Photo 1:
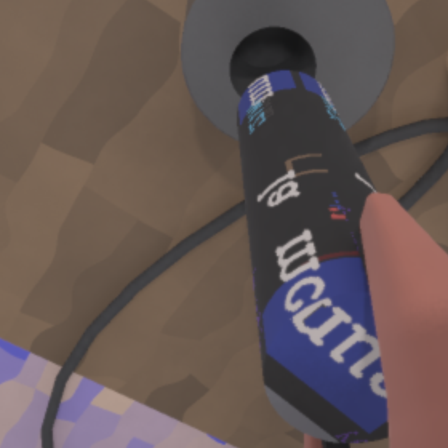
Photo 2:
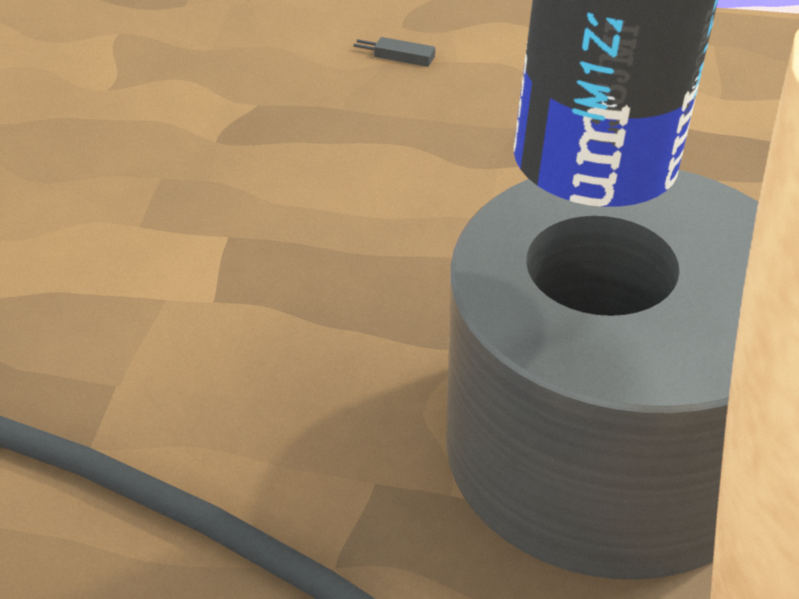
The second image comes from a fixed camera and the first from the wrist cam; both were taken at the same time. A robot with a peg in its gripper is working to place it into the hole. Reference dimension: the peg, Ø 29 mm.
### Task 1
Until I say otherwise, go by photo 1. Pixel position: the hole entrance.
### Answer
(272, 69)

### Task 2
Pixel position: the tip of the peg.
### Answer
(284, 116)

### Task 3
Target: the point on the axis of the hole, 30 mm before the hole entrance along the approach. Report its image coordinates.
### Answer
(280, 102)

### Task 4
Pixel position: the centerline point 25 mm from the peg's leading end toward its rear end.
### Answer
(293, 148)

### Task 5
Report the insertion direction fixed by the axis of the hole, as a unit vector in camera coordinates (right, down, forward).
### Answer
[0.02, -0.46, 0.89]

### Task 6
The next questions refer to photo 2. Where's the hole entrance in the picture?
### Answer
(602, 263)

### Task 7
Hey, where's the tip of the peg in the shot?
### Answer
(595, 156)

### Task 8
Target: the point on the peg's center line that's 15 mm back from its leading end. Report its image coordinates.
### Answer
(609, 83)

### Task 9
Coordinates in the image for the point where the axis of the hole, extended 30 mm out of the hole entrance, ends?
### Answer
(619, 135)

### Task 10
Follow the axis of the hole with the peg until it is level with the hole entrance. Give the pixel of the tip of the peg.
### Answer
(582, 276)

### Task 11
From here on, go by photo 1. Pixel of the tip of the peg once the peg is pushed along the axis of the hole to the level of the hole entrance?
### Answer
(277, 84)

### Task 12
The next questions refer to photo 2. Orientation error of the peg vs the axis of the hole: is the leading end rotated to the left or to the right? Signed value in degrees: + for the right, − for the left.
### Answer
-3

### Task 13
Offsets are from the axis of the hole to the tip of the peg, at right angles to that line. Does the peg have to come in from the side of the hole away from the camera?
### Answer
No

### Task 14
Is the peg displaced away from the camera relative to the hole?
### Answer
No

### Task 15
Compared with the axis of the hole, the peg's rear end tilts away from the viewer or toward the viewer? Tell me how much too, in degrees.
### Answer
Away, 1°
